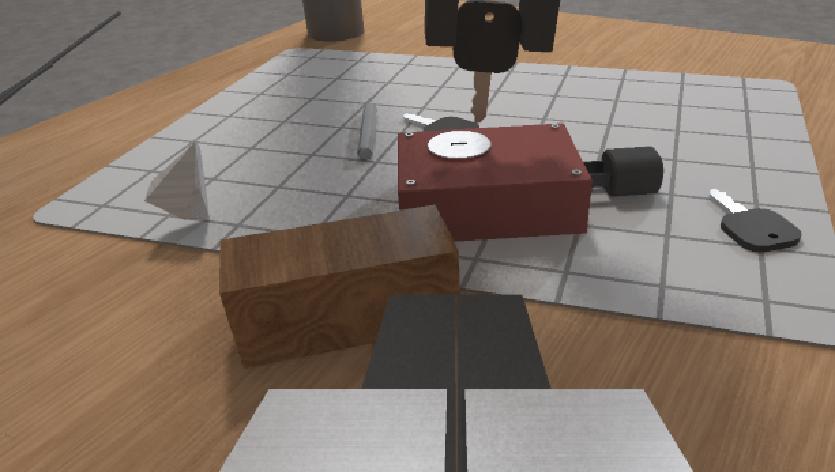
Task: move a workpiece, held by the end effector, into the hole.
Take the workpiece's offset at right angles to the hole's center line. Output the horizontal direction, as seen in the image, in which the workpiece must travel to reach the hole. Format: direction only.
left
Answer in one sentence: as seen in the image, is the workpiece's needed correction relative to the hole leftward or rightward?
Its needed correction is leftward.
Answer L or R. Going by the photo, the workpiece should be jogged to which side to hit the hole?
L
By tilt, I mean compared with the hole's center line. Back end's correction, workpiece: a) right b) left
b
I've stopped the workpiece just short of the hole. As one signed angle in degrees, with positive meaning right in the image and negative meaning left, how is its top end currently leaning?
7°
